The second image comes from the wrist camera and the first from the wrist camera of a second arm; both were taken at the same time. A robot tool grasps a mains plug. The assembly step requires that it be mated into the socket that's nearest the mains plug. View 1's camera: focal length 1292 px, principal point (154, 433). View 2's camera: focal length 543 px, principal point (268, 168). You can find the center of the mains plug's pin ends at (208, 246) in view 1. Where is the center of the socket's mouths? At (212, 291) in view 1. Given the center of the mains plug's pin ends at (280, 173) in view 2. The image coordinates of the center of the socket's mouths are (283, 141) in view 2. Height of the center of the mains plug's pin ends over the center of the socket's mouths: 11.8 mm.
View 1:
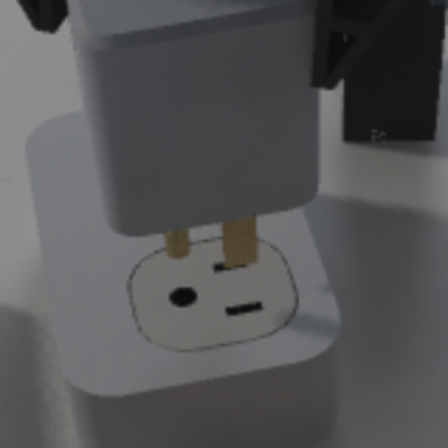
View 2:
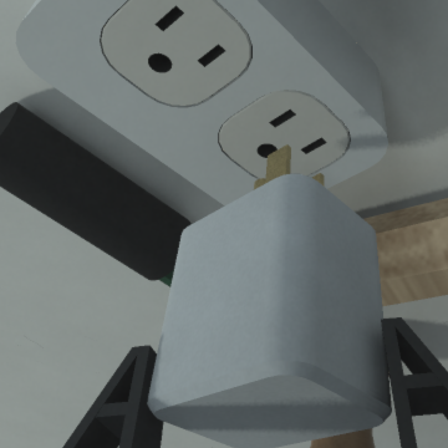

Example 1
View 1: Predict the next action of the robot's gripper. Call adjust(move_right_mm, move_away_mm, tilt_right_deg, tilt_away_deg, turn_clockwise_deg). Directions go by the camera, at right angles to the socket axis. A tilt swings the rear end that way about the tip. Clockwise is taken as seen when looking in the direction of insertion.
adjust(0.0, -0.4, 0, 0, 0)
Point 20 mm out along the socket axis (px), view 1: (205, 216)
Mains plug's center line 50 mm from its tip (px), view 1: (190, 20)
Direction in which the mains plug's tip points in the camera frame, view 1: [0.09, 0.63, 0.77]
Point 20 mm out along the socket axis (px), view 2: (280, 199)
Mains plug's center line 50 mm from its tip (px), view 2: (269, 369)
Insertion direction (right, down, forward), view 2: [0.06, -0.74, 0.67]
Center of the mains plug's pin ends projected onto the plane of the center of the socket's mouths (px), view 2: (282, 140)
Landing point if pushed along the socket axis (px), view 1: (211, 290)
